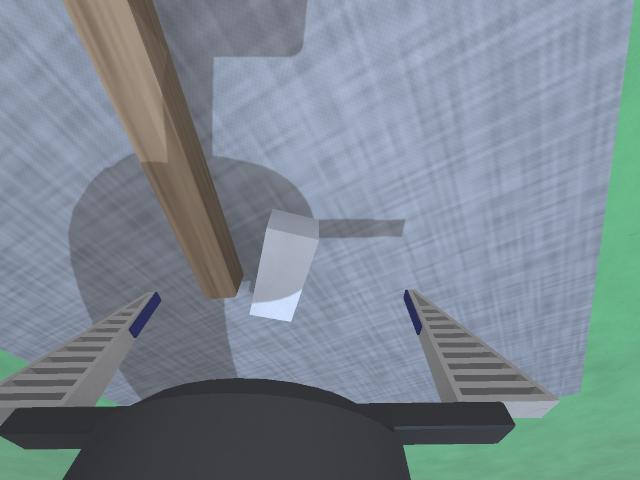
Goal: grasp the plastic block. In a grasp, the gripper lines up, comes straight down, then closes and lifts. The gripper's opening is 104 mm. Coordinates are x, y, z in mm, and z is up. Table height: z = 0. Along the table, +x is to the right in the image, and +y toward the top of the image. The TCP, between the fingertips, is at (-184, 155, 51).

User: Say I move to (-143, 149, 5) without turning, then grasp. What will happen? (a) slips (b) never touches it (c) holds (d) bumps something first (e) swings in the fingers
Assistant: d
